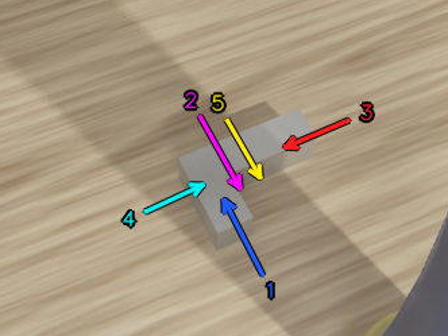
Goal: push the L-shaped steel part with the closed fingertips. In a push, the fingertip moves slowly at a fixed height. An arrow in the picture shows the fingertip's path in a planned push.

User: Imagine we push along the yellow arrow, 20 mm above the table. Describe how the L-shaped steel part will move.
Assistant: It slides, and turns clockwise by about 30° (seen from above).
